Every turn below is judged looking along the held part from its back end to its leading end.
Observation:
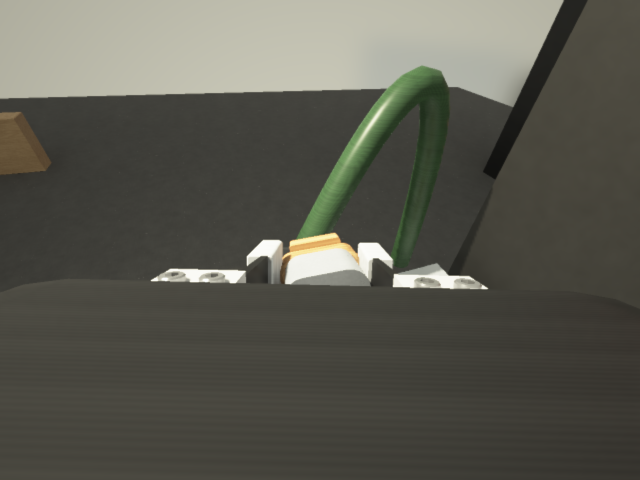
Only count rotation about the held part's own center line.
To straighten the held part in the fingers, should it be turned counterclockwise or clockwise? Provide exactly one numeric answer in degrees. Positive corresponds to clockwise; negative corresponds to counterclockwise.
10.7
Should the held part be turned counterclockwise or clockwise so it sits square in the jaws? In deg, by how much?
Clockwise, 10.7°
